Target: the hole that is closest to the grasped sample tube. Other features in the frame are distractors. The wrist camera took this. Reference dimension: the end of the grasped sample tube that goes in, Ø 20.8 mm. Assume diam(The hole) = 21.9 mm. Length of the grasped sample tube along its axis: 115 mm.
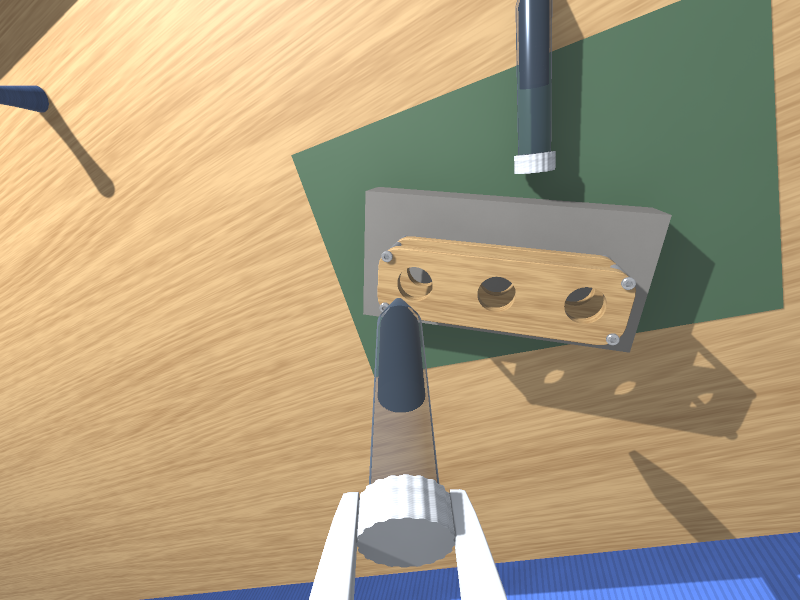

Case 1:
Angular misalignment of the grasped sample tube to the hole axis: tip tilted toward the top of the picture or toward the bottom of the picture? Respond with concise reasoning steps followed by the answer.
Tip at x=398, y=302
50 mm back along its center line: x=400, y=370
If it were straight, that would be at x=369, y=347
The difference has a component of 23.1 px toward the bottom of the picture
At about 2.24 px/mm, that's 23.1 / 2.24 = 10.3 mm
Its back end leans asin(10.3 / 50) = 12° that way, so its tip points toward the top of the picture
Final answer: Up
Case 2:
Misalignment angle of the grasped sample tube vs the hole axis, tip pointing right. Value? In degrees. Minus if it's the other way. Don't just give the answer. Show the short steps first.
Tip at x=398, y=302
50 mm back along its center line: x=400, y=370
If it were straight, that would be at x=369, y=347
The difference has a component of 29.7 px right
At about 2.47 px/mm, that's 29.7 / 2.47 = 12.0 mm
Its back end leans asin(12.0 / 50) = 14° that way, so its tip points left
Final answer: -14
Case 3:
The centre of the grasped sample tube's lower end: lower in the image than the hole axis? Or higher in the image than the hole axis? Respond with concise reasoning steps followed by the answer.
Tip at x=398, y=302, hole at x=414, y=284
Gap along the axis ≈ 42.6 mm
Pushed straight in, it lands at x=415, y=277
Its miss has a component of 7.3 px toward the top of the picture
Scale that way ≈ 1.58 px/mm
Offset = 7.3 / 1.58 = 4.6 mm
Final answer: Higher
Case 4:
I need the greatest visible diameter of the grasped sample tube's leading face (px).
10
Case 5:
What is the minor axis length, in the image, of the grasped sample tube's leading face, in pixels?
9
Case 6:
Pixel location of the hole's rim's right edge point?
x=432, y=285
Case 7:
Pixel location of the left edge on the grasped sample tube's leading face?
x=393, y=302
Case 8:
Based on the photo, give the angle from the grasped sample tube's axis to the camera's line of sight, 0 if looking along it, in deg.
33
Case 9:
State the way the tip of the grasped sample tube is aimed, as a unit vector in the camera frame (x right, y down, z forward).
[-0.01, -0.55, 0.84]
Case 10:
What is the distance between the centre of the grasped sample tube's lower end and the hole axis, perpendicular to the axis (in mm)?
4.6
